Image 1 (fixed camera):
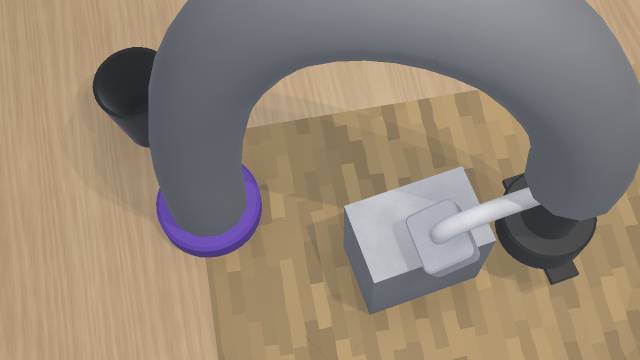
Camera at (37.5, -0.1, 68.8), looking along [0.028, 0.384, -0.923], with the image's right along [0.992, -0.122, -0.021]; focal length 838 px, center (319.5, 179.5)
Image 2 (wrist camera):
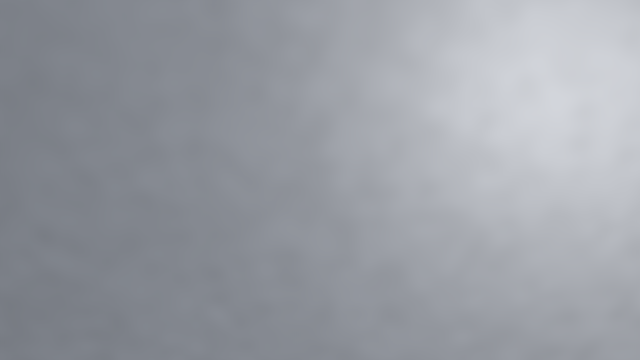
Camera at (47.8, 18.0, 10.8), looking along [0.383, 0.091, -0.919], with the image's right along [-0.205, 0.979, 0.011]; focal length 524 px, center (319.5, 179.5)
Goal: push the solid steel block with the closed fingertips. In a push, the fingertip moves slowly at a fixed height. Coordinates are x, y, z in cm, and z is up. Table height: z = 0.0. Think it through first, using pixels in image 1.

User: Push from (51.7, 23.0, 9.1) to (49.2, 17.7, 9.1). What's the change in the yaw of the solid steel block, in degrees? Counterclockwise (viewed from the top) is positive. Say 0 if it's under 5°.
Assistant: Center of mass: (414, 243)
Path: (483, 181) to (464, 250)
Looking along the push, its line passes 3.7 cm left of the center of mass.
Pushing on the left turns it clockwise.
Answer: -25
